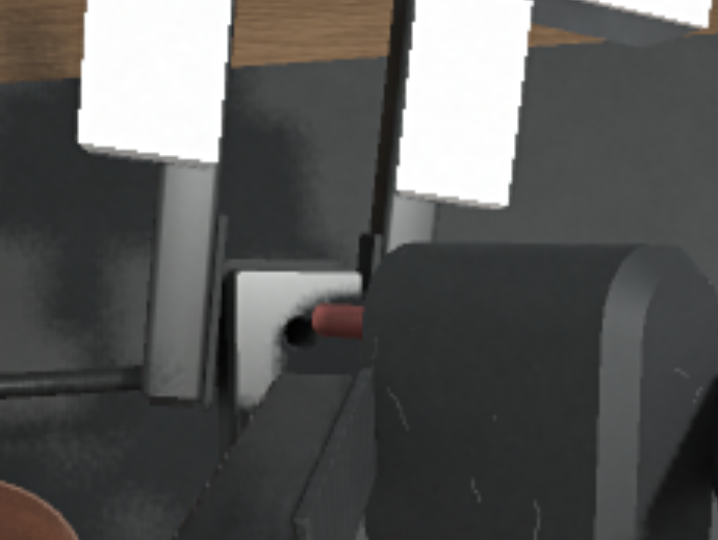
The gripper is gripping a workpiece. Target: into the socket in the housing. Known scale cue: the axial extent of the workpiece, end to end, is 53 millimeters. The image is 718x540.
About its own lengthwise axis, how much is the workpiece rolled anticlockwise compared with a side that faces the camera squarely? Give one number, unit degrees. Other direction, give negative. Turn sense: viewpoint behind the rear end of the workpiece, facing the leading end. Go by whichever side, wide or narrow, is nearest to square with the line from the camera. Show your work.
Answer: Across its leading end, its midline runs from [321, 304] to [322, 473]
Square to the camera, that would run from [334, 305] to [309, 475]
So it's rolled about 11° anticlockwise
So: 11
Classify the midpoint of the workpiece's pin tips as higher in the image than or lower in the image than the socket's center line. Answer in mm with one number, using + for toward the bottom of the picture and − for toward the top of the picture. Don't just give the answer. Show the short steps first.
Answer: Leading end at [322, 389], socket at [301, 394]
Gap along the axis ≈ 19.8 mm
Pushed straight in, it lands at [301, 374]
Its miss has a component of 20.4 px toward the top of the picture
Scale that way ≈ 6.43 px/mm
Offset = 20.4 / 6.43 = 3.2 mm
So: -3.2
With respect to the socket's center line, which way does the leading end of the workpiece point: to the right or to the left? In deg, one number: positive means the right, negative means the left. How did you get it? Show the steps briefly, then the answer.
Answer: Leading end at [322, 389]
50 mm back along its center line: [652, 434]
If it were straight, that would be at [413, 459]
The difference has a component of 270.4 px to the right
At about 9.61 px/mm, that's 270.4 / 9.61 = 28.1 mm
Its rear end leans asin(28.1 / 50) = 34° that way, so its leading end points to the left
So: -34
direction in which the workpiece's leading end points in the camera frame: [-0.82, -0.09, 0.56]
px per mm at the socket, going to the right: 6.6
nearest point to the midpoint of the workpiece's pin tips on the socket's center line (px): [322, 413]
